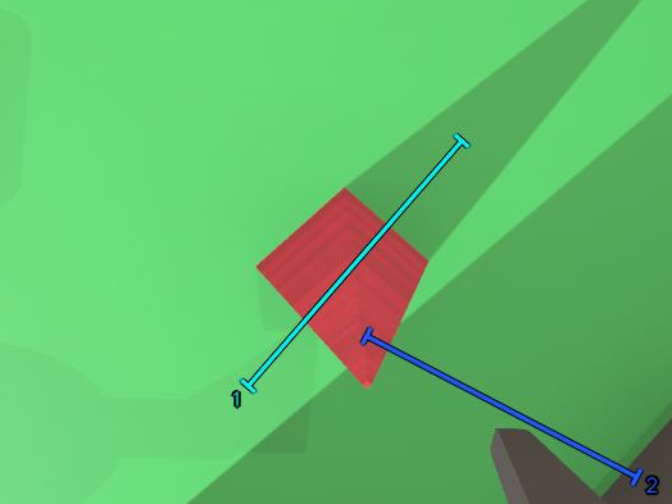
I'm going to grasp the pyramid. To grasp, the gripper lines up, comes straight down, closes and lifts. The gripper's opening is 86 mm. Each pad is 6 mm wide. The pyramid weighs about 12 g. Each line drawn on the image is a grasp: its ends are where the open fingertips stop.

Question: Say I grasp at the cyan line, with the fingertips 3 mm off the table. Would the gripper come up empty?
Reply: No
